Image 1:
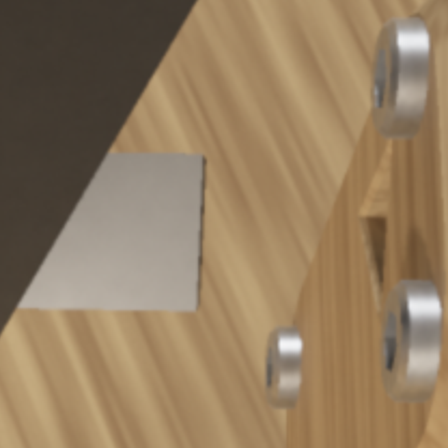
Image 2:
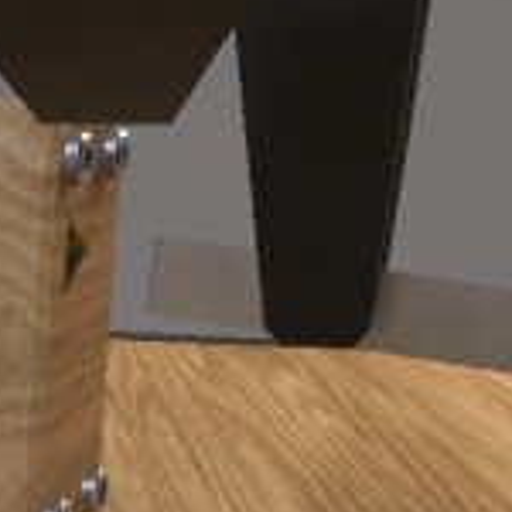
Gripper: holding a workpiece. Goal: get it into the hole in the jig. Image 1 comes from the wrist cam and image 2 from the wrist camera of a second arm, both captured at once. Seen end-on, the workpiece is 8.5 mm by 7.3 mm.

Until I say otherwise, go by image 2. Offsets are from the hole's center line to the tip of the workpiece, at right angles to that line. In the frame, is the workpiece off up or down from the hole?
down
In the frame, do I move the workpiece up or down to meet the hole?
up
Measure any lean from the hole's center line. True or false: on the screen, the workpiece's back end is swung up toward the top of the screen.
False
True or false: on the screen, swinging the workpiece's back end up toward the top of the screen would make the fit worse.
False
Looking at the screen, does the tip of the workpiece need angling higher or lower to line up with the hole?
Lower
